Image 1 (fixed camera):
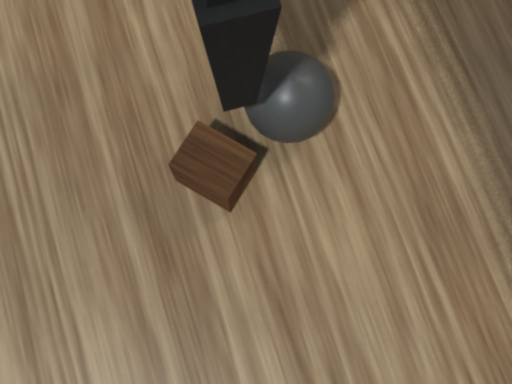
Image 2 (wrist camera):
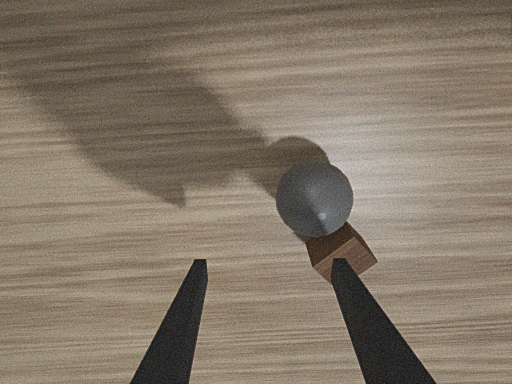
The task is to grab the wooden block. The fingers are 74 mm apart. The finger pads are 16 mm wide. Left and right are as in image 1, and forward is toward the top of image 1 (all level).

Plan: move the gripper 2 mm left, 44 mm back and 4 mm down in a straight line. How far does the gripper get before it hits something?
All the way
